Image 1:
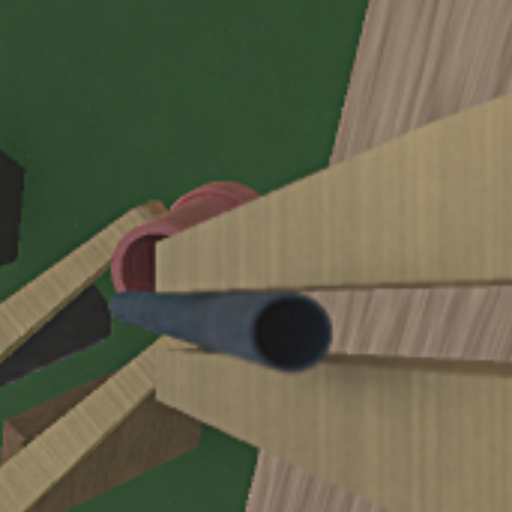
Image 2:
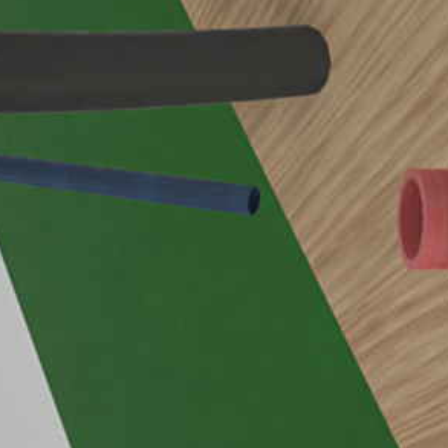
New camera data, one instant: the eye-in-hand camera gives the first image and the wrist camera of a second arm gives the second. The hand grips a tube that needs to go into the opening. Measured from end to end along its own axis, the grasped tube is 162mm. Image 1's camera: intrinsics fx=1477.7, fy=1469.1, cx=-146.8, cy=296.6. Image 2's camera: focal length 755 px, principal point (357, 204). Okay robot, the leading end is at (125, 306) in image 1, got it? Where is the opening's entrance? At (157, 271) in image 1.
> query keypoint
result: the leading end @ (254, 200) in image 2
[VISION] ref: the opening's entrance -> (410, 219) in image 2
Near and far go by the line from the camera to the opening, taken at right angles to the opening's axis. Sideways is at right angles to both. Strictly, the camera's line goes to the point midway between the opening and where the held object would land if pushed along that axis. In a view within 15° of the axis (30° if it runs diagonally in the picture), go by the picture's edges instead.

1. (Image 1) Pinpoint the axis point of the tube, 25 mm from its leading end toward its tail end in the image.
(136, 308)
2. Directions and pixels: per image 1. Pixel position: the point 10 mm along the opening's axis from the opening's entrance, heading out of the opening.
(138, 283)
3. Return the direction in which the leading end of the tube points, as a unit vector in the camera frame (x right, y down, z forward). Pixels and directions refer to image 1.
[0.11, 0.00, 0.99]
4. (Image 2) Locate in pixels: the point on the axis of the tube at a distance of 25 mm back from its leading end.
(137, 185)
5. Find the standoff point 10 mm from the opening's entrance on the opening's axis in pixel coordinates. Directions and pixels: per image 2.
(359, 218)
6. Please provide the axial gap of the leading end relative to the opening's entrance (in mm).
29
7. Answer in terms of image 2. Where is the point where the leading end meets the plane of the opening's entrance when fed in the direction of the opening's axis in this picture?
(404, 202)
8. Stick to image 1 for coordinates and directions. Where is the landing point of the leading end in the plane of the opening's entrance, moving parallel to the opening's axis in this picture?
(183, 271)
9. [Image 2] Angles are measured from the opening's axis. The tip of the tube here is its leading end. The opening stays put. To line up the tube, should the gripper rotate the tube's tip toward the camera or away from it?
Rotate the tip 29° away from the camera.
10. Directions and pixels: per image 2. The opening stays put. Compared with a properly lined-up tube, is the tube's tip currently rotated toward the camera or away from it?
The tip is rotated 29° toward the camera.
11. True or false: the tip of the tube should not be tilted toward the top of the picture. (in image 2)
False
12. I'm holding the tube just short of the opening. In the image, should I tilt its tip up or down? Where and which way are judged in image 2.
Up
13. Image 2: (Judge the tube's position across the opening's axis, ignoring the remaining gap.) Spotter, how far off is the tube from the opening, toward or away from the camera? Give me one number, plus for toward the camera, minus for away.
-4 mm
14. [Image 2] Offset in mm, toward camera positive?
-4 mm
